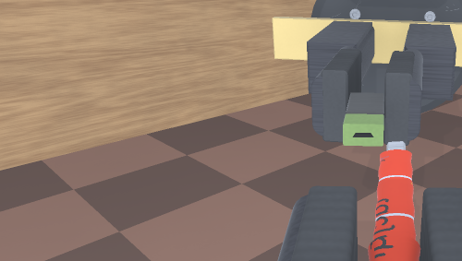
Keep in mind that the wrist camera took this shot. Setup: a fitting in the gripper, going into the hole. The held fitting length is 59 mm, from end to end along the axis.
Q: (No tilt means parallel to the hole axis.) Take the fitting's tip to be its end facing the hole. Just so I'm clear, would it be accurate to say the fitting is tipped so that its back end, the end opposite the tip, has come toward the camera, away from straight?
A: No

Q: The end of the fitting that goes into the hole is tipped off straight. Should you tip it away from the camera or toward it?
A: away

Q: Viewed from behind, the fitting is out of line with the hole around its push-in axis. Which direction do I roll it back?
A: Clockwise

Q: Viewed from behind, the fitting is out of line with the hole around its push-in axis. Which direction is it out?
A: Counterclockwise

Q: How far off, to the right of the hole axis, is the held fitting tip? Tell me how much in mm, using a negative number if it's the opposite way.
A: 7.4

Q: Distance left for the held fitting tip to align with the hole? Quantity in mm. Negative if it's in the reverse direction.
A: 7.4

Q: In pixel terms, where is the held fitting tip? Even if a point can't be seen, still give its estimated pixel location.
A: (395, 142)

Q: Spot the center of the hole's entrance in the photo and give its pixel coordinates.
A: (363, 135)

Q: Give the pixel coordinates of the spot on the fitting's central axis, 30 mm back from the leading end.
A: (394, 235)

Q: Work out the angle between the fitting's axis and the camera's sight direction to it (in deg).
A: 29.2°

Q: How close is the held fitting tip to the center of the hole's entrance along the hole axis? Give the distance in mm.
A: 2.9 mm

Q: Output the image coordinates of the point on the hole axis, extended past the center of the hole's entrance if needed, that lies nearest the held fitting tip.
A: (362, 140)

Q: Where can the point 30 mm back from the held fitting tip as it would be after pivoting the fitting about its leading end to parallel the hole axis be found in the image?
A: (400, 223)

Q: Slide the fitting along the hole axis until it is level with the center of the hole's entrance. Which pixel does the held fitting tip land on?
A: (395, 137)
